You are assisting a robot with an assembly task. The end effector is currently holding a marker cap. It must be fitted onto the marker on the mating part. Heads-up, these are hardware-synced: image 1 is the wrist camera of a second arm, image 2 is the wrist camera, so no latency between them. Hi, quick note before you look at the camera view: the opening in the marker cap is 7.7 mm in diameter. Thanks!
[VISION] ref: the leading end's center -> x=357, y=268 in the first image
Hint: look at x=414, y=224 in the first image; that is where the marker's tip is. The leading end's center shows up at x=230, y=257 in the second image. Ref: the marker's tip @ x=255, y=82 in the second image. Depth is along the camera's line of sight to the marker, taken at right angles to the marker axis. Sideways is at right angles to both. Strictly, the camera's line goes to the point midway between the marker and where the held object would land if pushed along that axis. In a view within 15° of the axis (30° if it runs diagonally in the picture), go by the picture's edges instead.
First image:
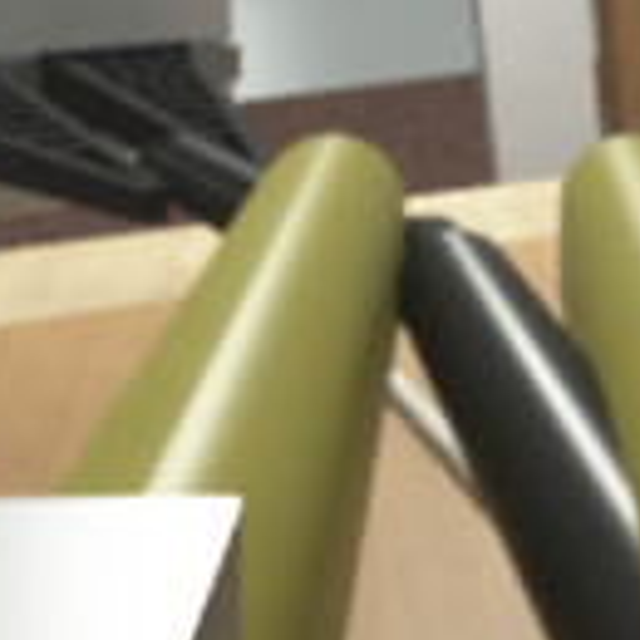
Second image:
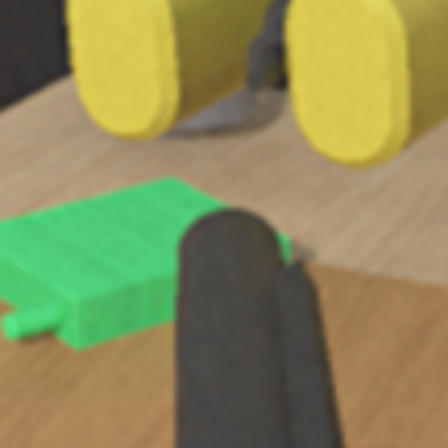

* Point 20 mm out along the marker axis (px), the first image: x=382, y=172
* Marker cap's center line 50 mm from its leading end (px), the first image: x=192, y=176
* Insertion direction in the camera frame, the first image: [0.22, 0.13, -0.97]
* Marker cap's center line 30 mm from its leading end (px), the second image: x=240, y=417
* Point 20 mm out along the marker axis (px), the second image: x=184, y=151
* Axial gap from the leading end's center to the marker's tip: 19.0 mm
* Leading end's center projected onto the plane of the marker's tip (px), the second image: x=292, y=182
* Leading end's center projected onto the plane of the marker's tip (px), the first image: x=383, y=331
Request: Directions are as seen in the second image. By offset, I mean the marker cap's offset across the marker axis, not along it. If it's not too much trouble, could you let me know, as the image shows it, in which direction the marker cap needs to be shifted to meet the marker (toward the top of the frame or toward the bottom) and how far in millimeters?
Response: Toward the top of the frame, 9.8 mm
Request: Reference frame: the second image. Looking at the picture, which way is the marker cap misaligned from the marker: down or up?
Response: Down
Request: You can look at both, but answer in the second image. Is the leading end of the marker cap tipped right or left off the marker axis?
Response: Left
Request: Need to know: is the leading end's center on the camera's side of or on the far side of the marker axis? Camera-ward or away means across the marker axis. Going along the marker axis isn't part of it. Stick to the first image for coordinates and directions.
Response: Far side
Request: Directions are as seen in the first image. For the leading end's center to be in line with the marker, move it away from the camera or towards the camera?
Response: Towards
